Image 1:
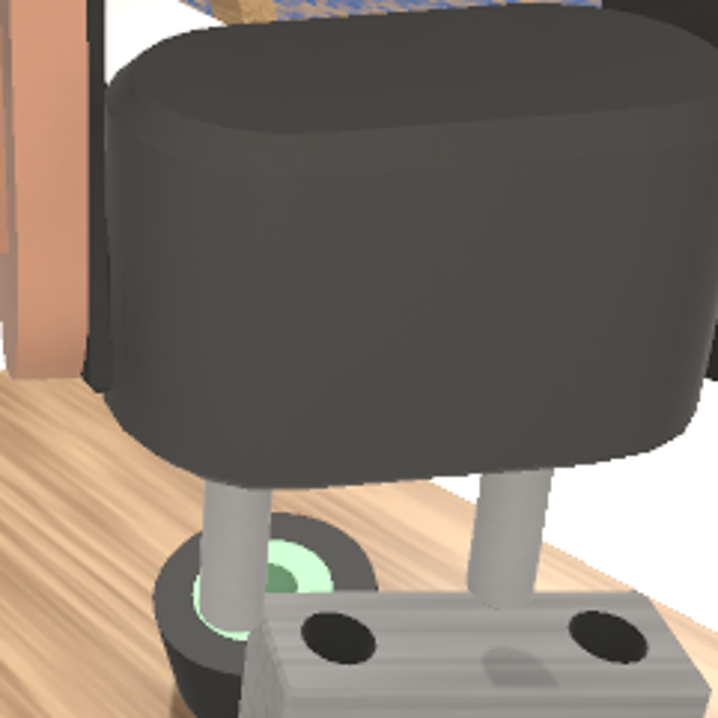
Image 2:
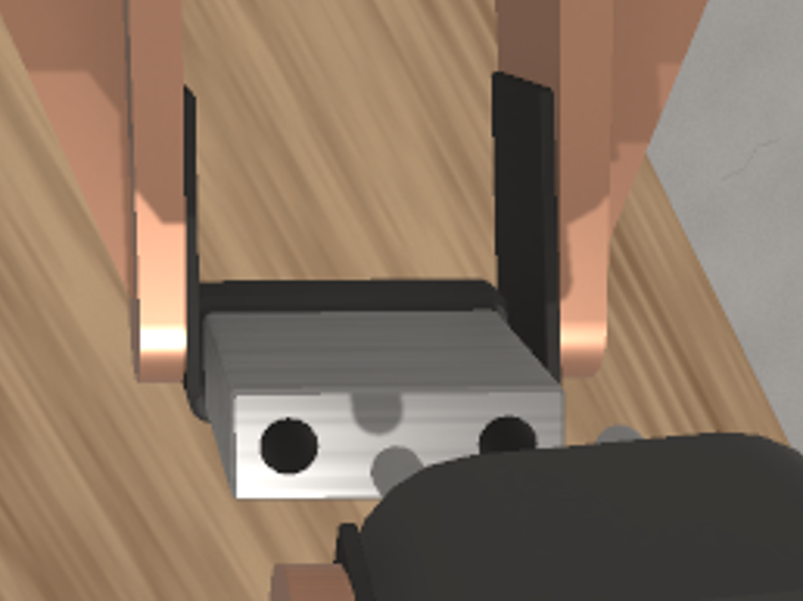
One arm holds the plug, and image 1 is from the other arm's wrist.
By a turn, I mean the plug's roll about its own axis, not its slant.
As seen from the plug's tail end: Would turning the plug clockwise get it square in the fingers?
Yes
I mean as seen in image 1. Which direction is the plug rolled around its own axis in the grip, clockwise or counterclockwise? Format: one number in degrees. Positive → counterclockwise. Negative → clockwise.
+4
